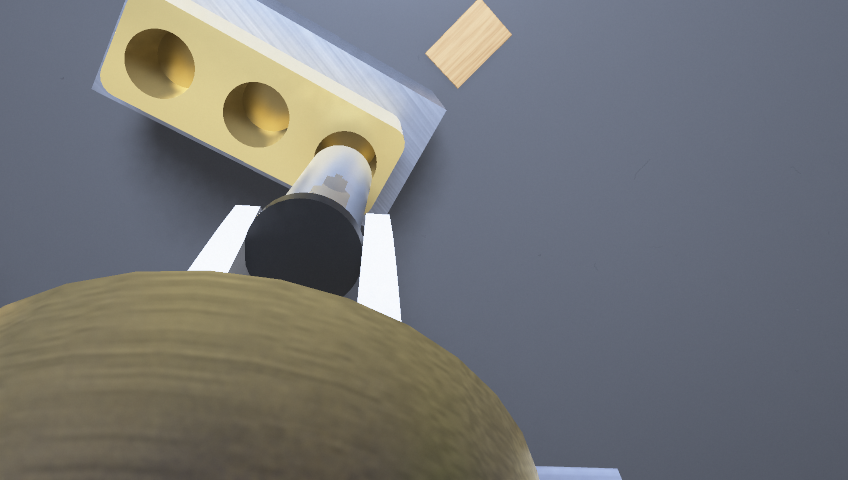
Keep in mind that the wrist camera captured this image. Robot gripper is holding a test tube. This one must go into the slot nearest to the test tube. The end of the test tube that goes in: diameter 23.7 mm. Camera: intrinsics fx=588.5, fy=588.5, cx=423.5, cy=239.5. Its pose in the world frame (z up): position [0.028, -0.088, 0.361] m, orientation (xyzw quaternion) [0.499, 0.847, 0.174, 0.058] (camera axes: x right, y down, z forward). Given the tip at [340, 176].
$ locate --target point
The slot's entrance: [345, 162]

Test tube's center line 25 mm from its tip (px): [332, 193]
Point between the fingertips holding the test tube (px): [314, 227]
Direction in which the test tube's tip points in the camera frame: [-0.03, -0.33, 0.94]

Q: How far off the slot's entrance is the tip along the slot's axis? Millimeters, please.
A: Unclear from nearly end-on: about 22 to 48 mm. A look from the side would help.
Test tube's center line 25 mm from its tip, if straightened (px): [336, 195]
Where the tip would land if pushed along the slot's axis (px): [344, 159]

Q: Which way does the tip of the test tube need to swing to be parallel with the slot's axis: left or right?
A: Left

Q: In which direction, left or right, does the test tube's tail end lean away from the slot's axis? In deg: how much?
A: 3 degrees left

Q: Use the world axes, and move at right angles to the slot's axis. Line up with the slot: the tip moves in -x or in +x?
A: +x

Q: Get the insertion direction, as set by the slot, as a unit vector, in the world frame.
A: [0.00, 0.00, -1.00]

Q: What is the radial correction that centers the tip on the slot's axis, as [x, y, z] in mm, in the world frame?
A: [0.7, 1.0, 0.0]

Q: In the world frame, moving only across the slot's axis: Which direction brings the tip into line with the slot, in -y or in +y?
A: +y

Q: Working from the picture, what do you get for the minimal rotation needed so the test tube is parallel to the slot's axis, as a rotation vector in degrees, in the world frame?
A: [-3, 0, 0]

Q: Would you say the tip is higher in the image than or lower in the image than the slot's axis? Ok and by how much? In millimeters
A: 1.2 mm higher

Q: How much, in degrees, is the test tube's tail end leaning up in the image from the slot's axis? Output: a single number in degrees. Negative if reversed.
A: 1
